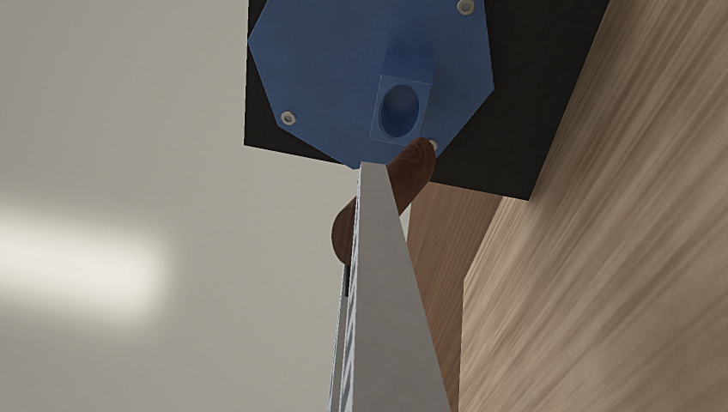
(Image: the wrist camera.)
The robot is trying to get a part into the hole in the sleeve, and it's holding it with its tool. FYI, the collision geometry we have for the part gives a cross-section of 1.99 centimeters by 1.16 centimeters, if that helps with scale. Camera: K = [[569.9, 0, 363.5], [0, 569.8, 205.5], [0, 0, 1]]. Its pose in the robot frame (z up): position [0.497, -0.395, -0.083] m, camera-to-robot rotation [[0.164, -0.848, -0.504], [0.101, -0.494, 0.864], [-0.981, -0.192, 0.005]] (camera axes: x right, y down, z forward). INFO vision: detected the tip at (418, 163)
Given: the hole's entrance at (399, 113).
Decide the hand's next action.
Tilt the part's rear end 20° right and 3° away from the camera, pivoting on its tip. Move the part 9 mm left. Then push it straight in.
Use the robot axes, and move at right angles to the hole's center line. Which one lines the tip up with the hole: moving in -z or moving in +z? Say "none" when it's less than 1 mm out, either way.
+z
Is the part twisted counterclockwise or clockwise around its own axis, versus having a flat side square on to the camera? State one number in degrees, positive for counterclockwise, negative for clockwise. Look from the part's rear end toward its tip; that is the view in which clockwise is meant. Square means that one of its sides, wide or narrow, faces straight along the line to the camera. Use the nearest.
24
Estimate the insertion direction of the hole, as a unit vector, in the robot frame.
[0.10, 0.99, 0.00]
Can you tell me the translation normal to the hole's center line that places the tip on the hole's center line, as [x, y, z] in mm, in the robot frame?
[-1.0, 0.1, 8.6]
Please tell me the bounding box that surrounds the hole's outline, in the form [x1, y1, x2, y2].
[380, 85, 418, 138]
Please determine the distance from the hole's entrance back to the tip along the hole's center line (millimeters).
36 mm
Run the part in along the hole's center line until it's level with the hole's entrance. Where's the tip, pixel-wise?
(422, 114)
